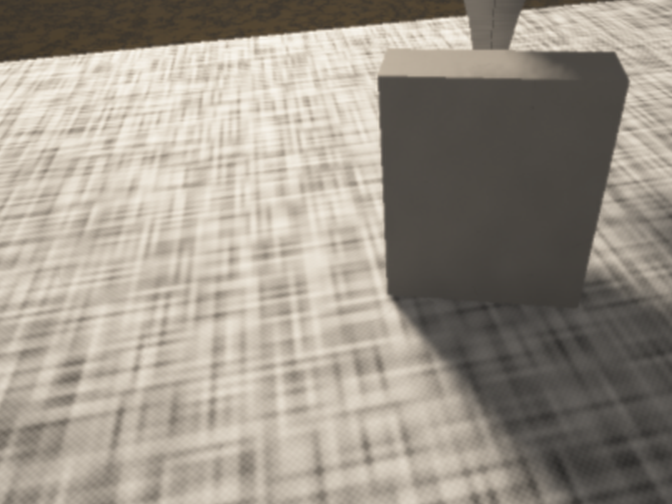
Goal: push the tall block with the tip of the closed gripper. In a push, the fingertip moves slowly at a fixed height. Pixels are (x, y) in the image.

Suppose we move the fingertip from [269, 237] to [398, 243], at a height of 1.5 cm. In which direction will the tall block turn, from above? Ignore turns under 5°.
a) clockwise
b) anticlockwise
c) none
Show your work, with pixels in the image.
In the image, it goes mostly right.
The center of mass is at [488, 186]. Projected to the push's height, it's at [483, 247].
The push's line passes through the center of mass.
Pushing right, through the center of mass, slides it with almost no turn.
Answer: c
